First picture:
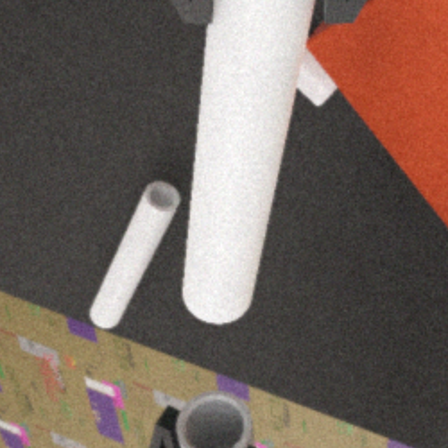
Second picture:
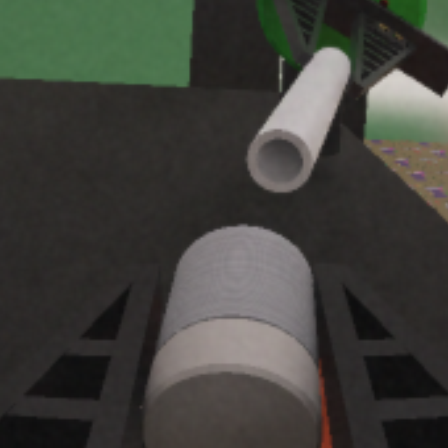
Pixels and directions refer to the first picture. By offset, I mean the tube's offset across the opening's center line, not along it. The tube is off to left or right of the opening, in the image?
Right

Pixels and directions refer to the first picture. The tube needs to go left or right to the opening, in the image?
Left

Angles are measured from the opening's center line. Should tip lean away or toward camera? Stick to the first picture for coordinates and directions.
toward

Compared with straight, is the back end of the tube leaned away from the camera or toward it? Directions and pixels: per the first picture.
Toward the camera

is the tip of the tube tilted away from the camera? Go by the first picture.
yes

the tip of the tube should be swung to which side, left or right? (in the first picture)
right
